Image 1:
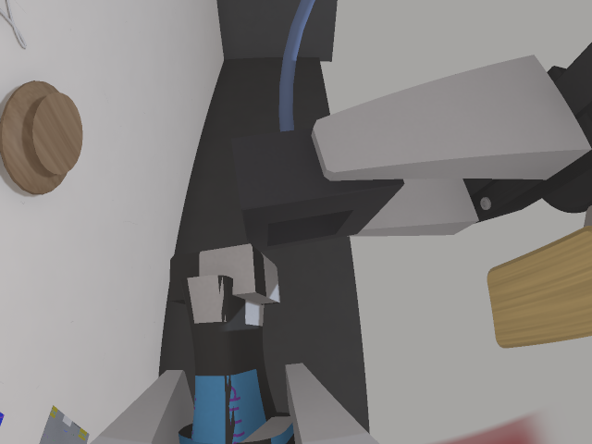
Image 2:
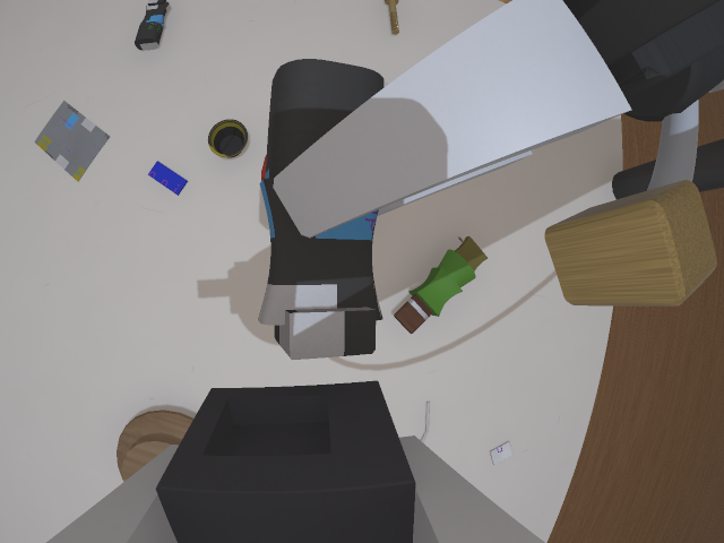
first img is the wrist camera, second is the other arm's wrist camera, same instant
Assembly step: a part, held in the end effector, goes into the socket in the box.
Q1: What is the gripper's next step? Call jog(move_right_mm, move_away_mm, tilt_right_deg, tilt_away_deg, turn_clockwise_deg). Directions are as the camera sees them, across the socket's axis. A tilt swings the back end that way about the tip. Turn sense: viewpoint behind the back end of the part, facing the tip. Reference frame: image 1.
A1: jog(20.2, 11.0, 6, 4, 16)
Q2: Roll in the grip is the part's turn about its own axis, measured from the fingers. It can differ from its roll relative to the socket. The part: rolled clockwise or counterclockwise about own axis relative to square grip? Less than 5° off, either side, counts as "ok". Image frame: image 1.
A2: Counterclockwise
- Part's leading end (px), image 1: [226, 260]
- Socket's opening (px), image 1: [306, 229]
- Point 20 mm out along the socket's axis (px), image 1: [323, 305]
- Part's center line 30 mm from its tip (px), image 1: [236, 398]
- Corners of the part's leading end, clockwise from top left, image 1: [173, 255], [250, 243], [274, 264], [209, 273]
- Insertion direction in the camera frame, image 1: [-0.20, -0.93, 0.30]
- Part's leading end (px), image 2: [321, 347]
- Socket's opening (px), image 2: [271, 423]
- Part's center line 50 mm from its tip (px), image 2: [325, 125]
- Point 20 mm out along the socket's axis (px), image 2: [258, 316]
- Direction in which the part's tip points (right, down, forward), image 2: [-0.02, 1.00, 0.04]
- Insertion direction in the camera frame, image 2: [0.04, 0.99, 0.15]
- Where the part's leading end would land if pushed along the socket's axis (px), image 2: [323, 374]
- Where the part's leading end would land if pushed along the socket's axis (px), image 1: [222, 232]
